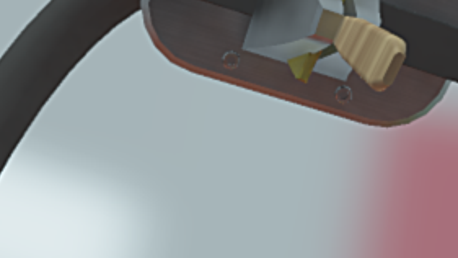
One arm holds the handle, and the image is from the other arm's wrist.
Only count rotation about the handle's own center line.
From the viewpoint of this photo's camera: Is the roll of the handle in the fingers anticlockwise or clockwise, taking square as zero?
clockwise

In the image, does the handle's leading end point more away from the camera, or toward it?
toward

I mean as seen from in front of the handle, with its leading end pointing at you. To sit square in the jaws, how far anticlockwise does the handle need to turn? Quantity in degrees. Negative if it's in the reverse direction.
8
